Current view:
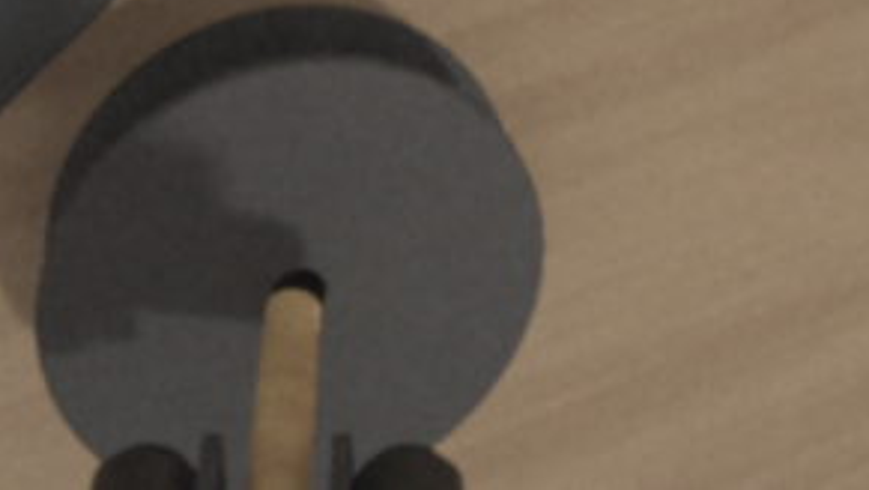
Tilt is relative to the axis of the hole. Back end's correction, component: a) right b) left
a
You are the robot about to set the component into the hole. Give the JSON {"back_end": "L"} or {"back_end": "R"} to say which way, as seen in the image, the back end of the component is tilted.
{"back_end": "L"}
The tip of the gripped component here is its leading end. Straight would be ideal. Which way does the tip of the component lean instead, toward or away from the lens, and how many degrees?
Toward the lens, 8.2°
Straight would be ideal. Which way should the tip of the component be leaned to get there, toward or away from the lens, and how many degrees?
Away from the lens, 8.2°
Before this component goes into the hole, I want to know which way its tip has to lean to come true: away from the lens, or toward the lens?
Away from the lens
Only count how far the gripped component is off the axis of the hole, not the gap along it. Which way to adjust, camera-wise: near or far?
Near.
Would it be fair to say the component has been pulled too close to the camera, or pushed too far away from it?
pushed
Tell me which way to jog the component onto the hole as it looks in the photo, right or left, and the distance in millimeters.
Right, 1.0 millimeters
